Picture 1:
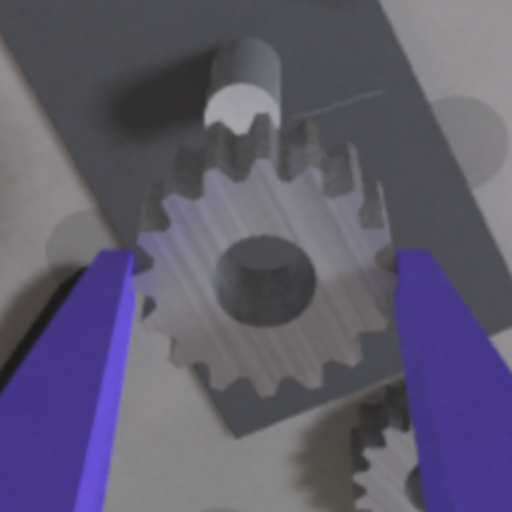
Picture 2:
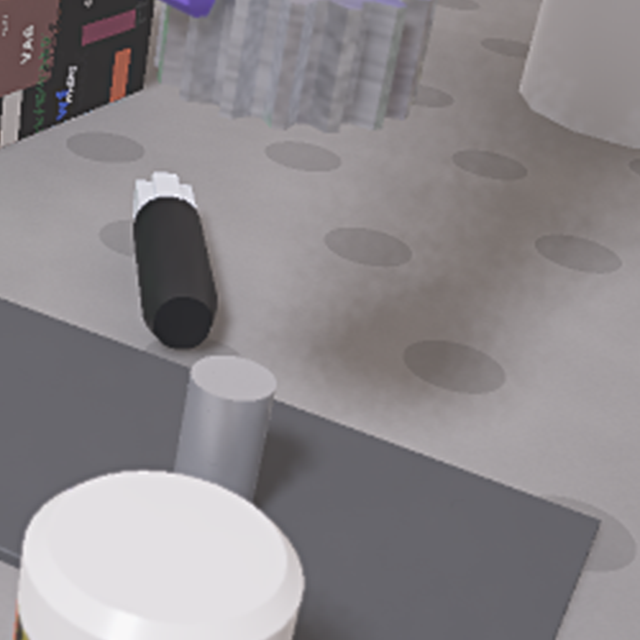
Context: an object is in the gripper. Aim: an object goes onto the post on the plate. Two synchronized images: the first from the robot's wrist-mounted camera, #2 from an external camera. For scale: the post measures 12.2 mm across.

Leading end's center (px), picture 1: x=264, y=227
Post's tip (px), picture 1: x=242, y=119
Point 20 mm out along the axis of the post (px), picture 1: x=237, y=170
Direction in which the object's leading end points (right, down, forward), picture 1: [0.00, -0.33, 0.94]
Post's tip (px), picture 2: x=233, y=377
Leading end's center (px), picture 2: x=283, y=83
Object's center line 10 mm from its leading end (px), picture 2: x=297, y=3
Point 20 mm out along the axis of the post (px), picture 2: x=257, y=251
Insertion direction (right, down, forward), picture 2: [-0.11, 0.87, 0.47]
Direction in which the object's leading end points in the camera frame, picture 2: [-0.10, 0.87, 0.48]
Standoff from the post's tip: 46 mm
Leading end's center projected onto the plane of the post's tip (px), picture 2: x=225, y=396
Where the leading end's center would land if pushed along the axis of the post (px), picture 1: x=269, y=99
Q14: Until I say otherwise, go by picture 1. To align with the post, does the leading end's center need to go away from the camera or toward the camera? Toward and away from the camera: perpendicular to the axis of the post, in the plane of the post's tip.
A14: Away
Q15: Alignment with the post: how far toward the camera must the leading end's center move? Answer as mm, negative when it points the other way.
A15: -4
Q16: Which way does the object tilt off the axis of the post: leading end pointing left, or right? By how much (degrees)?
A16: 1 degree left
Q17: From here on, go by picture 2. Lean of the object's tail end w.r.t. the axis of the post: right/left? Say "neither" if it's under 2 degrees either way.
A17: neither
